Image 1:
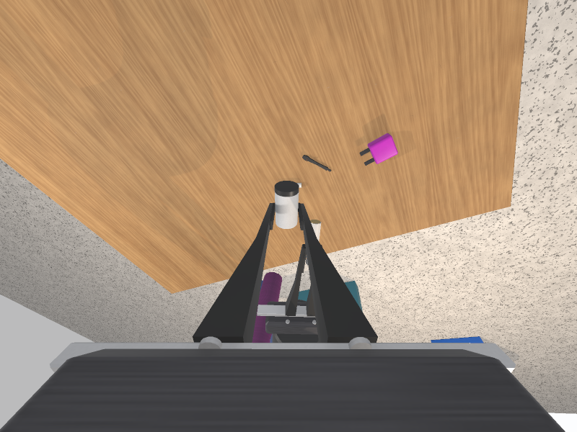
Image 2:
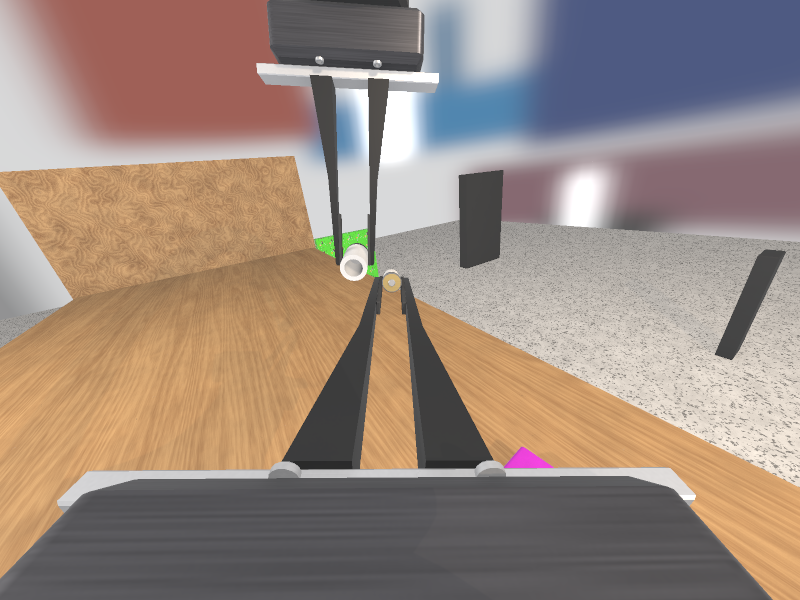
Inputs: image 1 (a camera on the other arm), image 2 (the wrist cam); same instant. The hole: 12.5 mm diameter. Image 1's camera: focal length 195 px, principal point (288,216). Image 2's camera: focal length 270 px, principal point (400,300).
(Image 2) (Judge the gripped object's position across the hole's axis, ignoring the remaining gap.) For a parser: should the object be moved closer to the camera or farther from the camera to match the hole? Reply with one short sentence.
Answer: It should be moved closer to the camera.
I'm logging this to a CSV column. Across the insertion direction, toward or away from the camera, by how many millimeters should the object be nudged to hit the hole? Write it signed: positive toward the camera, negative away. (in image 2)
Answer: 3
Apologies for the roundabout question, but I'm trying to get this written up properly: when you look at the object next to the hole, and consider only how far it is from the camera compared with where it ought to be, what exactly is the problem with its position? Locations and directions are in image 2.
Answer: It's too far from the camera
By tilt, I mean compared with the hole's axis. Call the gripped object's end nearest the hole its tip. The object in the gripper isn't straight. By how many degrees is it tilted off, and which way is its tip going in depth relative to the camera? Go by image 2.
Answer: 16°, tip away from the camera
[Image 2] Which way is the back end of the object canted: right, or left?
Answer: It's canted left.
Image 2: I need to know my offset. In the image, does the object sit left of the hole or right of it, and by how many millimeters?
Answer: Right of it, 26 mm
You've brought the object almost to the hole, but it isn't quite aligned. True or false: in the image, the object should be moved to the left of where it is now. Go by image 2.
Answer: True
